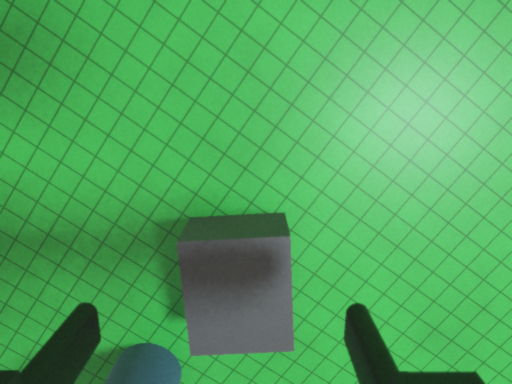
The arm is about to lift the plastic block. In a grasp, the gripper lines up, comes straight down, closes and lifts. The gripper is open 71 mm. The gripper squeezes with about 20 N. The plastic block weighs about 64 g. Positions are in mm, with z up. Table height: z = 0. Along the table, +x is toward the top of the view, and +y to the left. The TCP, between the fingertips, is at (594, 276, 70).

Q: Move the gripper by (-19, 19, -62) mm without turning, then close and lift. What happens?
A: A finger hits the plastic block on the way in.

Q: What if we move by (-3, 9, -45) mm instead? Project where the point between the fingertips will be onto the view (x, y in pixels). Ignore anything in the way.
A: (209, 262)

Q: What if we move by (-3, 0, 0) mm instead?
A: (222, 331)
